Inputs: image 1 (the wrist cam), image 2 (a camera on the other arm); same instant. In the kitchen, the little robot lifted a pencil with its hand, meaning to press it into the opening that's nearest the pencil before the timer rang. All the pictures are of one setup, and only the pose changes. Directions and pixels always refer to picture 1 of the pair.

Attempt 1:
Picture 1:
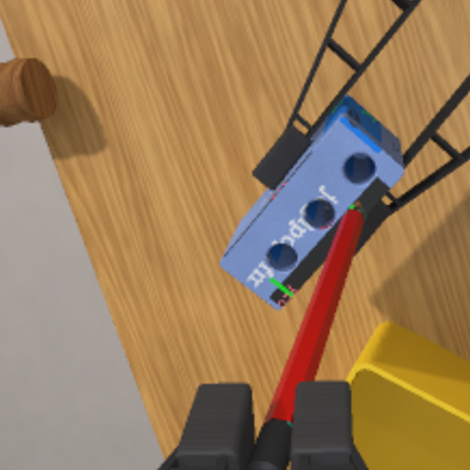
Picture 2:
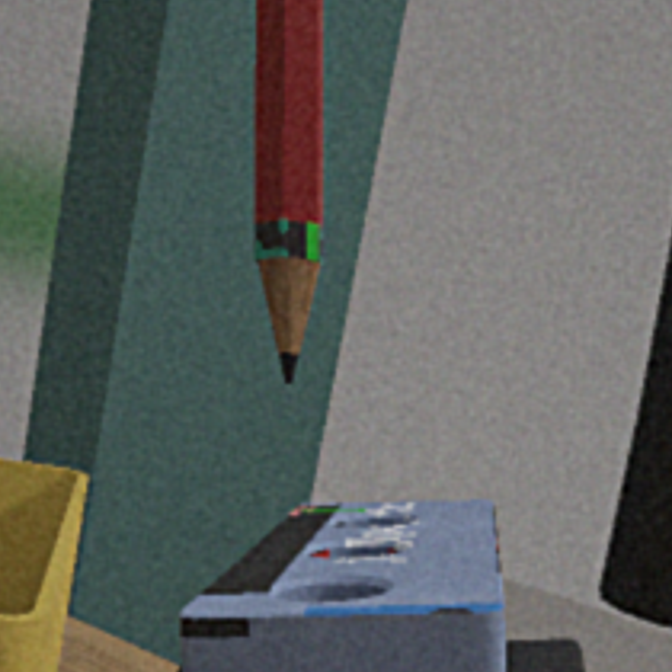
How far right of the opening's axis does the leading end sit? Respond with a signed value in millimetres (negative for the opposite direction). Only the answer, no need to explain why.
+0.3

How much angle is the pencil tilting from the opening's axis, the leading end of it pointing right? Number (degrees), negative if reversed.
+6

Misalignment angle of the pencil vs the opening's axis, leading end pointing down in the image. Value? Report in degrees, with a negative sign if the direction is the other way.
-4
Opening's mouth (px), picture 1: (359, 169)

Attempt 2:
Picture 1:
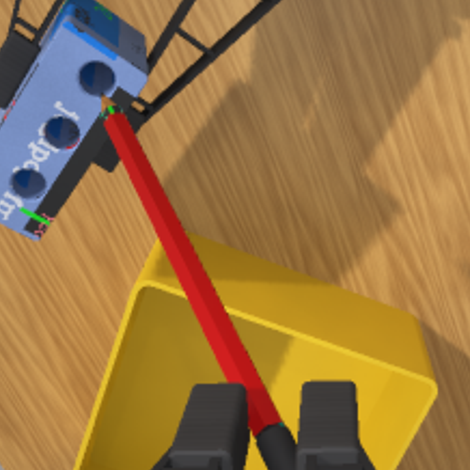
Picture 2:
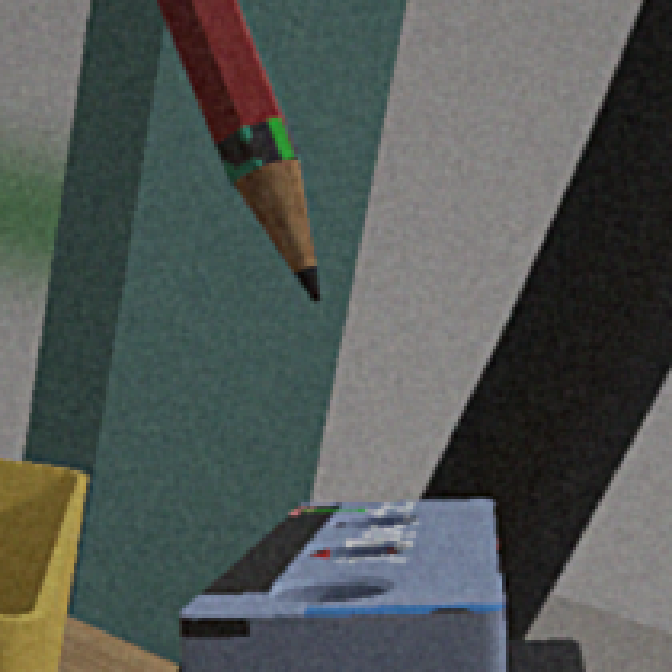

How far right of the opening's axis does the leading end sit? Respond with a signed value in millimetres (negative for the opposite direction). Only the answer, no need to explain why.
+1.6

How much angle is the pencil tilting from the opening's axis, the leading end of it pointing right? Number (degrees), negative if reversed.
-17

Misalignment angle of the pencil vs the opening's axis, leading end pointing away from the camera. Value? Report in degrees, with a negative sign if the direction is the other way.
-10
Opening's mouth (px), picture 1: (97, 80)
